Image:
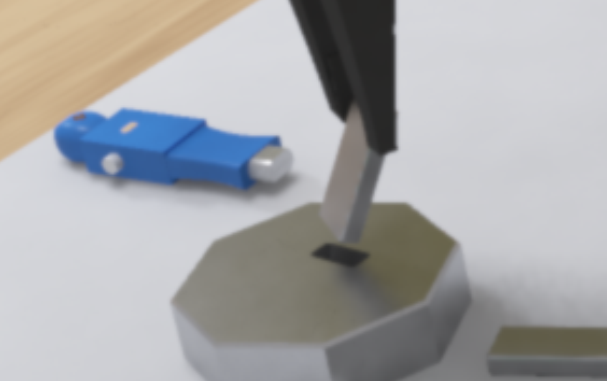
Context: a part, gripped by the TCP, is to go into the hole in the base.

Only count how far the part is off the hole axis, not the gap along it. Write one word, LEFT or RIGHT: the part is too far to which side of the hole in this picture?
RIGHT

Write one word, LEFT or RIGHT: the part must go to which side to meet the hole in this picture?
LEFT

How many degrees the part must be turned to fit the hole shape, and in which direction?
25° counterclockwise

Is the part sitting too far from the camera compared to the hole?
Yes

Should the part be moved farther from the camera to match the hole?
No

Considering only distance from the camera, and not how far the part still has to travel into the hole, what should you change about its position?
Move it closer to the camera

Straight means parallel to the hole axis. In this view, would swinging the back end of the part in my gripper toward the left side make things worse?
No

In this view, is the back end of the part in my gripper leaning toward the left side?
No
